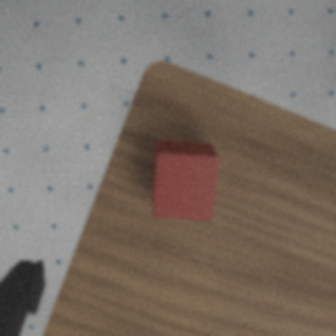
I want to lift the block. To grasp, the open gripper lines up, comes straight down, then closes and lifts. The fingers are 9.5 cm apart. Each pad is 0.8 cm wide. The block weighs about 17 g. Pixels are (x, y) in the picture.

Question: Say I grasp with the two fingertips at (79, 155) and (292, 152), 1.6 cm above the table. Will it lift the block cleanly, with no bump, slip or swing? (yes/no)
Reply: yes
